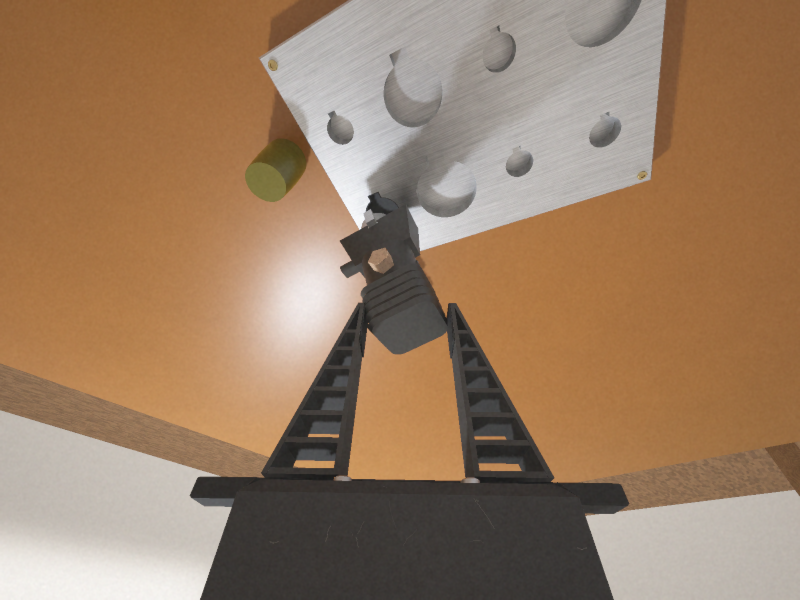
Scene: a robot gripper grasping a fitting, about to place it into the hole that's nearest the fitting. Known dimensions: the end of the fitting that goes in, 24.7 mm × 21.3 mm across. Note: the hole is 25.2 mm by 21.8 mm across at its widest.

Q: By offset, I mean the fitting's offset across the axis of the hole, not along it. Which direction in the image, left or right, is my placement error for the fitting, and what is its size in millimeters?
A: Left, 2 mm

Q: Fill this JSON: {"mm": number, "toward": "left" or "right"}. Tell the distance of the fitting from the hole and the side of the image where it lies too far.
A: {"mm": 2, "toward": "left"}

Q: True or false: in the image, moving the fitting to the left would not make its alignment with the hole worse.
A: False

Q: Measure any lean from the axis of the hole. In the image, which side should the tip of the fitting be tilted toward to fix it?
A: Right

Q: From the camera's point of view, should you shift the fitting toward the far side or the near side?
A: The near side

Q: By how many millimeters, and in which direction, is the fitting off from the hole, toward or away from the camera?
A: 5 mm away from the camera
